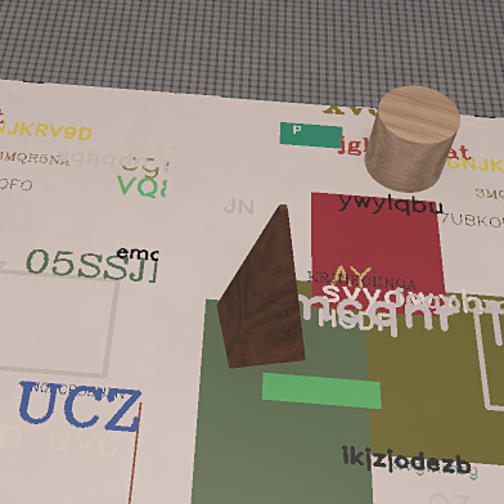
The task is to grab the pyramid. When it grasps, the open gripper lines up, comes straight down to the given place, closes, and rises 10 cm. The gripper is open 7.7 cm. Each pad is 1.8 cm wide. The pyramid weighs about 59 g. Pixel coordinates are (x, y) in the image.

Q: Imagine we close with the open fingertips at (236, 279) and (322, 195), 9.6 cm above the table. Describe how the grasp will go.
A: It's held firmly, and lifts cleanly.
